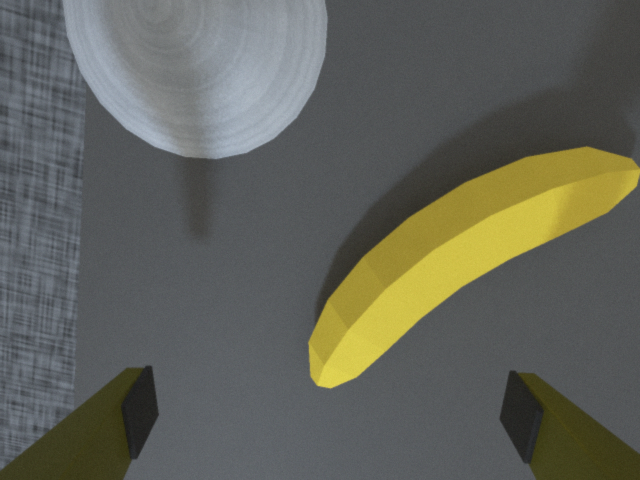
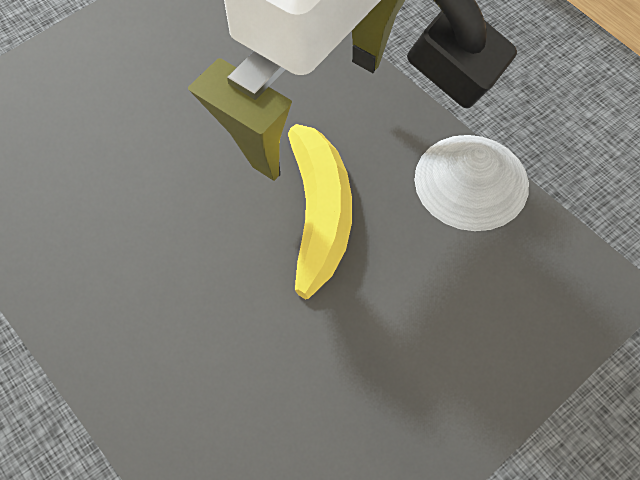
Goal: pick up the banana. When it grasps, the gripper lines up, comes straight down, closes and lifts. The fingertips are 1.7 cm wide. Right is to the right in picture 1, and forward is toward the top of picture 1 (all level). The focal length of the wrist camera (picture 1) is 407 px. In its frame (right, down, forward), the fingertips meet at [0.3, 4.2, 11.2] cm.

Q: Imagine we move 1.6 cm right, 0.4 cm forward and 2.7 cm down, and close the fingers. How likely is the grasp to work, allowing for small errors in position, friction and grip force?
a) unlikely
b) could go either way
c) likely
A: b

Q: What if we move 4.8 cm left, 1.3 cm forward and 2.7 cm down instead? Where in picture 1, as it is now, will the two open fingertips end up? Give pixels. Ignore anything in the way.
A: [35, 300] and [329, 304]

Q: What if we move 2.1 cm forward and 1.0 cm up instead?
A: [127, 348] and [535, 354]

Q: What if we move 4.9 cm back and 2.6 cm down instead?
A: [199, 448] and [454, 451]
